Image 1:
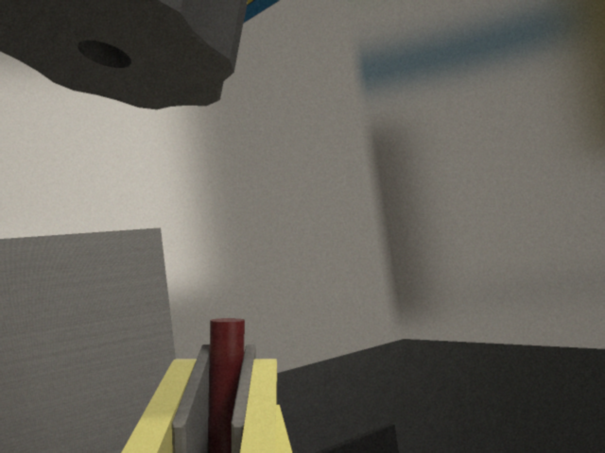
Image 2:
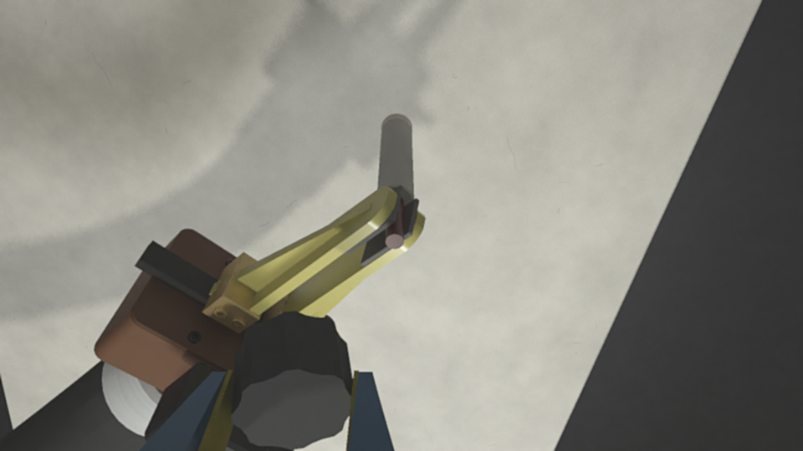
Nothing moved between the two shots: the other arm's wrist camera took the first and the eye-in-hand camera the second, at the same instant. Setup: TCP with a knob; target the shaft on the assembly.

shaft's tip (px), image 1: (227, 319)
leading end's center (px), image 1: (104, 54)
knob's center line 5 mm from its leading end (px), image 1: (114, 15)
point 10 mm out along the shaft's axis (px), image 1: (228, 257)
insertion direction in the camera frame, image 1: [-0.01, 1.00, -0.07]
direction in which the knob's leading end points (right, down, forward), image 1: [-0.14, 0.97, -0.20]
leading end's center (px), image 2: (292, 351)
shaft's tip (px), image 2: (394, 241)
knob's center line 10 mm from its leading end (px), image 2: (293, 380)
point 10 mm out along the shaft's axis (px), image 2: (394, 262)
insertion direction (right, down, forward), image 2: [0.00, -0.57, 0.82]
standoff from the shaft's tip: 0.0325 m
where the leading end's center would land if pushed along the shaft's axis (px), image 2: (308, 273)
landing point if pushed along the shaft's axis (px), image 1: (95, 347)
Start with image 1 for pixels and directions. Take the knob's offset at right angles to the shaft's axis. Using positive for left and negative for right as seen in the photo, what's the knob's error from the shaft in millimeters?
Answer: +16.6 mm
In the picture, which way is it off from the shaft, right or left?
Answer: left
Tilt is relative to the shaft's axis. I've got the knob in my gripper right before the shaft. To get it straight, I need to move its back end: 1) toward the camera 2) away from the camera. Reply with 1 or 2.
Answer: 1
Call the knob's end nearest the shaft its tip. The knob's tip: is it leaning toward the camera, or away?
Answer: toward
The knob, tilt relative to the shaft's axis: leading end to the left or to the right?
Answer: left
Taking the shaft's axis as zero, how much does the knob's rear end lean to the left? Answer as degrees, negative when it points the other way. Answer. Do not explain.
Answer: -9
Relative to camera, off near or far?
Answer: Near
